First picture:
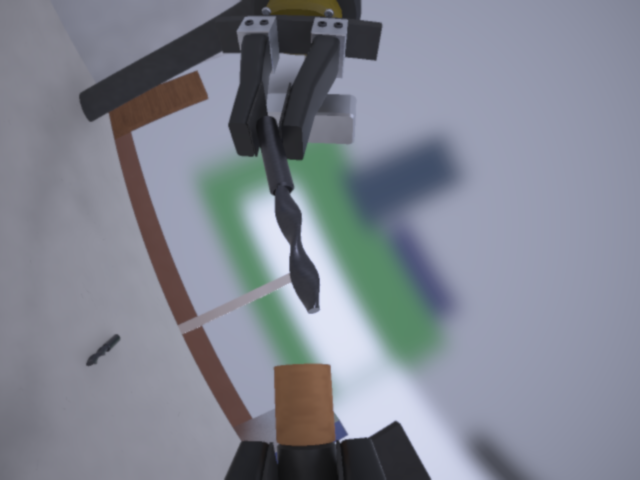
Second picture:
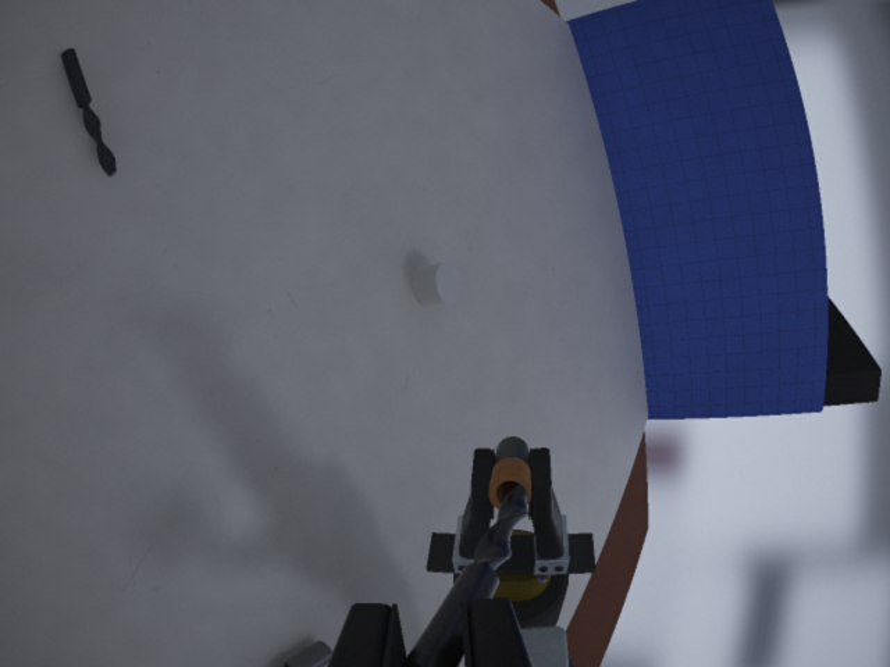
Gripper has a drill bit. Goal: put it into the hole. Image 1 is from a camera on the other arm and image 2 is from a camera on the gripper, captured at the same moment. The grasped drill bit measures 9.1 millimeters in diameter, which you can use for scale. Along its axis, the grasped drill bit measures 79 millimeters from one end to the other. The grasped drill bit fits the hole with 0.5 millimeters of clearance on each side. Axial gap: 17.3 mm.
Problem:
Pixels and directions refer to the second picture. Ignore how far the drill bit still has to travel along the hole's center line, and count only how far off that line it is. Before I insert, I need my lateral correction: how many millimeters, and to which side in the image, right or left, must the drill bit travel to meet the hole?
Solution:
3.7 mm, left
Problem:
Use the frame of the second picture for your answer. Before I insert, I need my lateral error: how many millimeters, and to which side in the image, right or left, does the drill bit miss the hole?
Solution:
3.7 mm, right
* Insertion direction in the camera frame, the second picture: [0.16, 0.02, 0.99]
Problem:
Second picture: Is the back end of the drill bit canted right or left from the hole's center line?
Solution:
Left
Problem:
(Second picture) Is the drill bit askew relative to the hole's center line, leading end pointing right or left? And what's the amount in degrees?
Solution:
Right, 12°
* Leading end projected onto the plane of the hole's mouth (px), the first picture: (316, 367)
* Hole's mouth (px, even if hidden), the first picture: (302, 366)
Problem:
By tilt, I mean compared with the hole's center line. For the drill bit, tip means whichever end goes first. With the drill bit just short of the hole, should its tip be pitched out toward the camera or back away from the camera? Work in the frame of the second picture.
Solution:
Back away from the camera
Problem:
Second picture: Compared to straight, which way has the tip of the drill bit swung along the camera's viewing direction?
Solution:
Toward the camera
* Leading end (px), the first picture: (313, 311)
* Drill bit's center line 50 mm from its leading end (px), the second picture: (472, 591)
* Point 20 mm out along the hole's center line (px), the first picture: (299, 297)
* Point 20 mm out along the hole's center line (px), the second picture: (508, 516)
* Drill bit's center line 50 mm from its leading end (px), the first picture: (279, 177)
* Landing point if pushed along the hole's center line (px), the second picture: (520, 478)
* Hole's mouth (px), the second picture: (510, 493)
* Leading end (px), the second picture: (520, 496)
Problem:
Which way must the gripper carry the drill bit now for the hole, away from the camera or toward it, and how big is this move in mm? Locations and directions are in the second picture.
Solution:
Away from the camera, 5.8 mm.
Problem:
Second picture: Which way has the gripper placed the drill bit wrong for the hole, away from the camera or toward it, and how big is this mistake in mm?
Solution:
Toward the camera, 5.8 mm.
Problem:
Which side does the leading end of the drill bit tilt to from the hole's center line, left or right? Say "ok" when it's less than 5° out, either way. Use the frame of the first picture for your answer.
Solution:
Right
